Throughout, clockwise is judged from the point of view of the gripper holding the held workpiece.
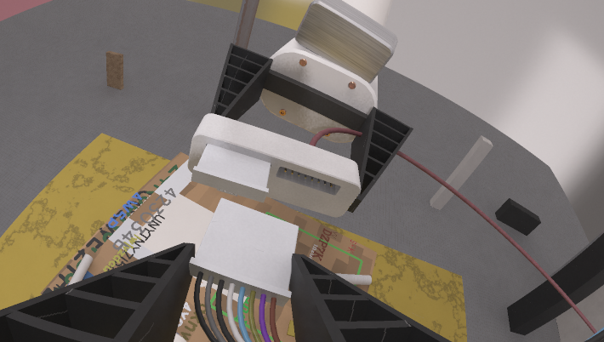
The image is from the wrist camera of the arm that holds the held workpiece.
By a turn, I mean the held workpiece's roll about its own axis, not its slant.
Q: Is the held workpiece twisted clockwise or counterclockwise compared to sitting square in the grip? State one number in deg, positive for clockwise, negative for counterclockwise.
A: +11
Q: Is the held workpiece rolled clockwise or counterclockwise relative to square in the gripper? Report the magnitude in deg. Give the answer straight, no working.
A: Clockwise, 11 deg
